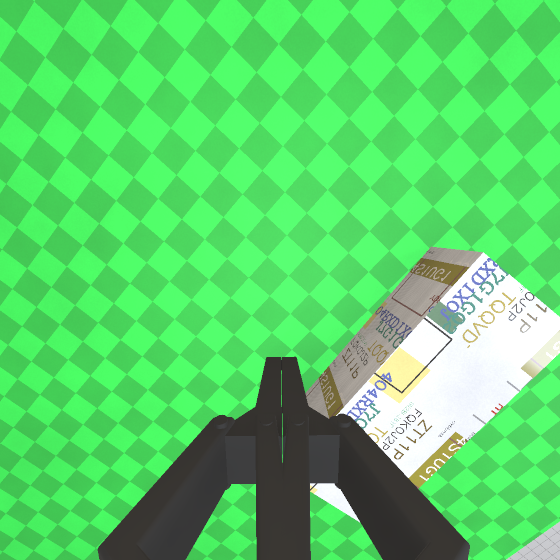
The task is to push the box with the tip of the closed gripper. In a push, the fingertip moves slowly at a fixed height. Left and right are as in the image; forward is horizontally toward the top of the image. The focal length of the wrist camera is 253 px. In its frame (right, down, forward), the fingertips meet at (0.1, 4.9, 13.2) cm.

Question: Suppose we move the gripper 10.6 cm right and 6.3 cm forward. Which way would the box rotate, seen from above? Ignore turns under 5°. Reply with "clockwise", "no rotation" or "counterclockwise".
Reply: clockwise

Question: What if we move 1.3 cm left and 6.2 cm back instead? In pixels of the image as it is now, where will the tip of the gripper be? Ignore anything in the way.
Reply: (259, 472)
